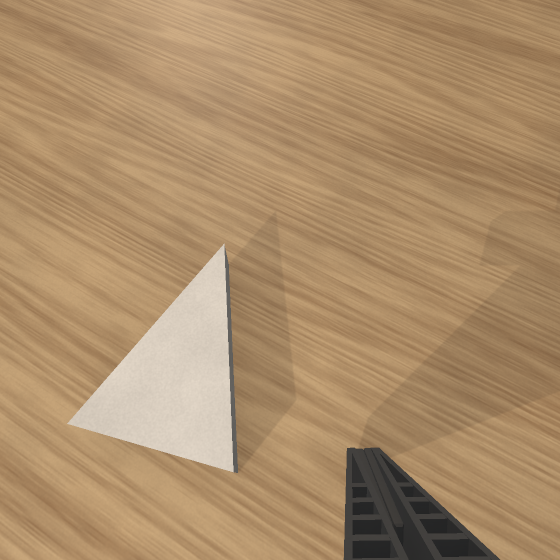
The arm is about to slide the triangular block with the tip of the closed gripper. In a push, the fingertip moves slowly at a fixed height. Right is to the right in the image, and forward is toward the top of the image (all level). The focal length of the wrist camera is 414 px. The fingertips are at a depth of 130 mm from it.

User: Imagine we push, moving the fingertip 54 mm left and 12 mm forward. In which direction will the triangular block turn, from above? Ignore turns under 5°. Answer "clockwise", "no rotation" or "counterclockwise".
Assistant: clockwise

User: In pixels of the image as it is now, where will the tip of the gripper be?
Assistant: (192, 418)

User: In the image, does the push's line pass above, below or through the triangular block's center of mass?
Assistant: Below it
